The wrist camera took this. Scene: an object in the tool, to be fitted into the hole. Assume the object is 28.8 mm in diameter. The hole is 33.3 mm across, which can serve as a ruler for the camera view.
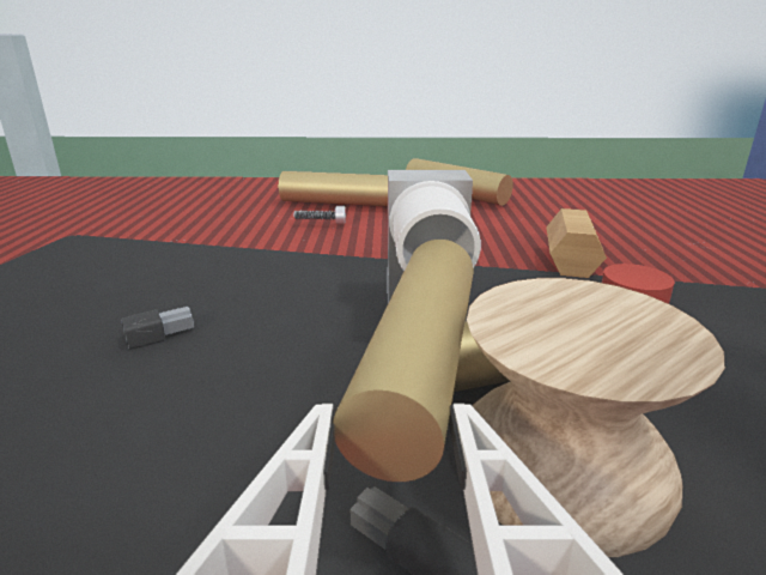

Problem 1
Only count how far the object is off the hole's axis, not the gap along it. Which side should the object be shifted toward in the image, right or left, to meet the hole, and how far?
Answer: Right, 1.9 mm
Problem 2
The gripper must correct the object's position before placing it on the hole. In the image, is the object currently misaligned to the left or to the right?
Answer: To the left
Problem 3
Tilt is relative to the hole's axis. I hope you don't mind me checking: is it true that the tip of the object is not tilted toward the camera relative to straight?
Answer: Yes
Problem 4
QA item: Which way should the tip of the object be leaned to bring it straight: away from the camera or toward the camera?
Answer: The tip should be leaned 5.0° toward the camera.
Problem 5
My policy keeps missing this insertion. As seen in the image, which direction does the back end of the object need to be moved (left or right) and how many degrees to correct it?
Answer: Right, 13.0 degrees
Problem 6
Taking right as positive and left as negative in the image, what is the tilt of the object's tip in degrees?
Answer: 13.0°
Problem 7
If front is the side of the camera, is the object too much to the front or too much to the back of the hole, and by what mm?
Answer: Too much to the back, 6.0 mm.
